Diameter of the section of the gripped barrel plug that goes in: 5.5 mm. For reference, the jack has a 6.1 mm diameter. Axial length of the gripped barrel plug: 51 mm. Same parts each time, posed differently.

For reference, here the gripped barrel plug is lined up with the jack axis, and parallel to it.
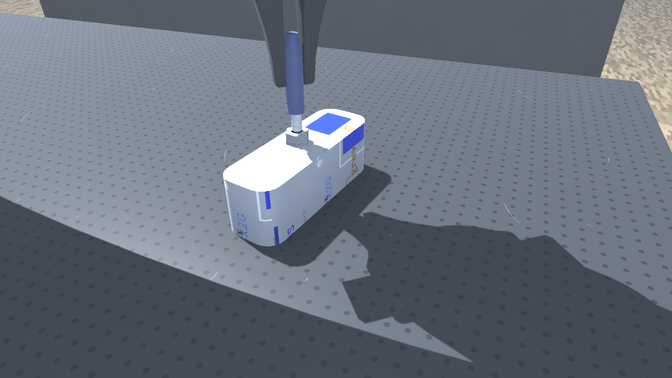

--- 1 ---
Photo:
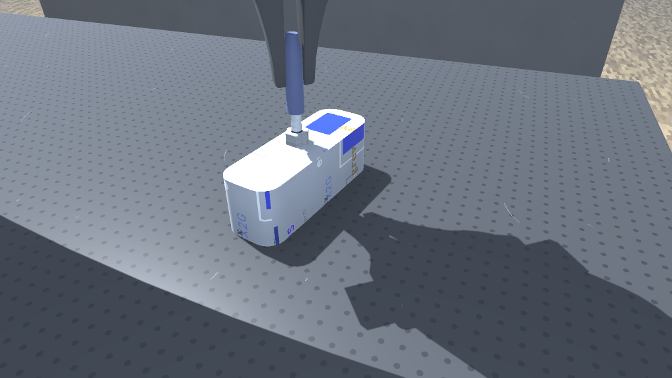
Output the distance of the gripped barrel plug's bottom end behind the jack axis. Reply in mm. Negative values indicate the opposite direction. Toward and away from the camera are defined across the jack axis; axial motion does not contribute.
0
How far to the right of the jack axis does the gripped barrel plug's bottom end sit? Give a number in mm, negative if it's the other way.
0

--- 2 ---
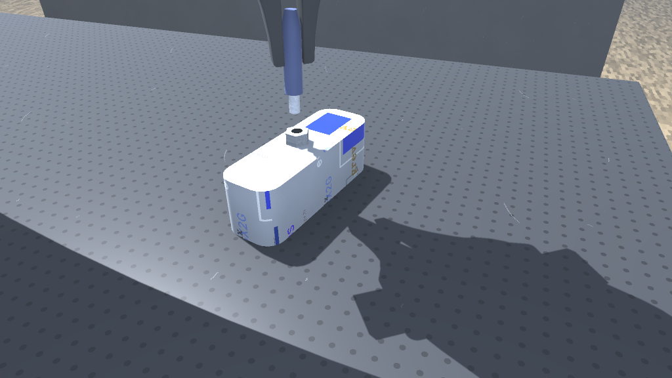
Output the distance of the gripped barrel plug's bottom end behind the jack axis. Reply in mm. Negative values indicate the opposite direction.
-2
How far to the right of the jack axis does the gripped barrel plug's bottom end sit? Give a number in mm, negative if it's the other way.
-1

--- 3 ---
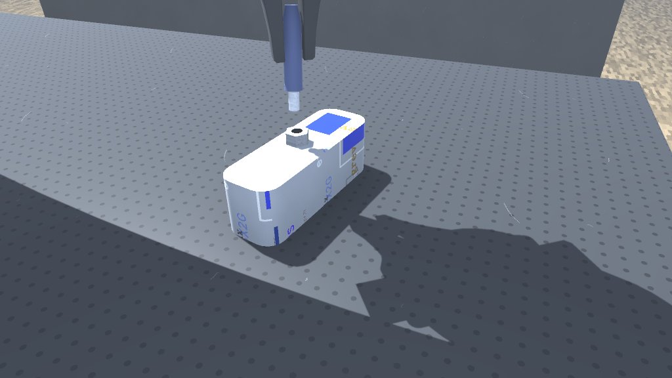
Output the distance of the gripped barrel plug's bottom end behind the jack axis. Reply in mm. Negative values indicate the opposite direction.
-2
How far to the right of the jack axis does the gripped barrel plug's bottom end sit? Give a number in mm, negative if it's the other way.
-1

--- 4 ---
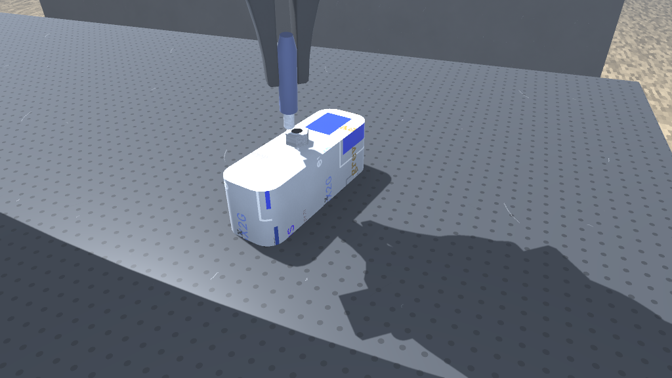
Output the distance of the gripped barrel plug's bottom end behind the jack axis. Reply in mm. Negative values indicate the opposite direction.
-1
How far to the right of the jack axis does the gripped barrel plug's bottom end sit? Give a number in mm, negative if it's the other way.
-4

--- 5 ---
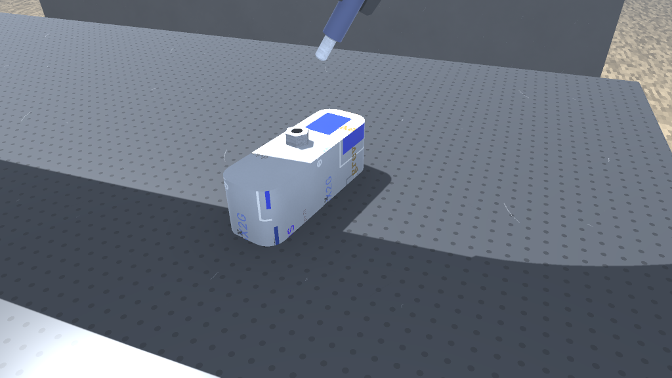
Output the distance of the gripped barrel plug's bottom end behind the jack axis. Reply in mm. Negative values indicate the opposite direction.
-20
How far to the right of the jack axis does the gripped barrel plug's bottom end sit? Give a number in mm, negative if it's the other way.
12

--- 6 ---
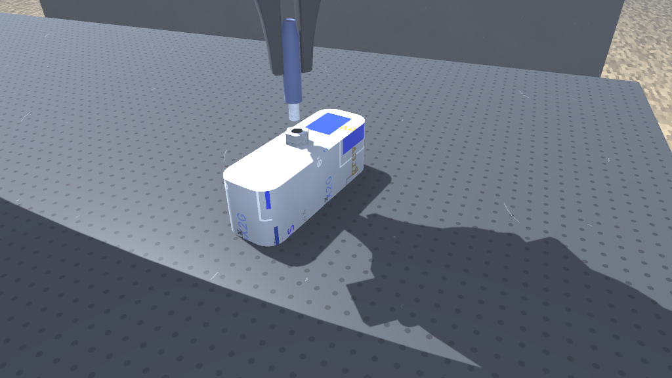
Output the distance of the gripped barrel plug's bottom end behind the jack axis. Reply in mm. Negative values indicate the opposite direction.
1
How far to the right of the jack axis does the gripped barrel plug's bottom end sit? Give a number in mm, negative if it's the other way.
-1

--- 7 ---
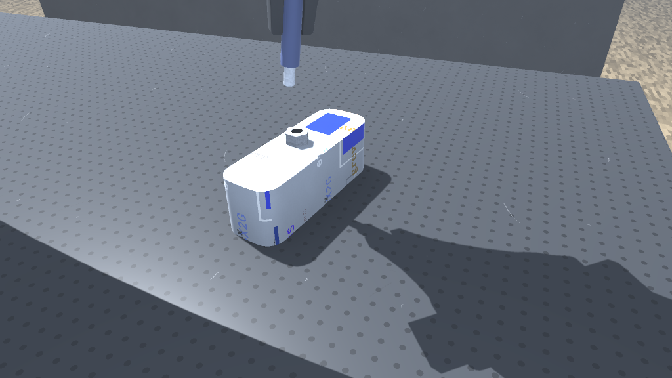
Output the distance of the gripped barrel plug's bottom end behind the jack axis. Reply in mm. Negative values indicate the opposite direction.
-2
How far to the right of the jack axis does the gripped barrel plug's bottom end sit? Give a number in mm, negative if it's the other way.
-3
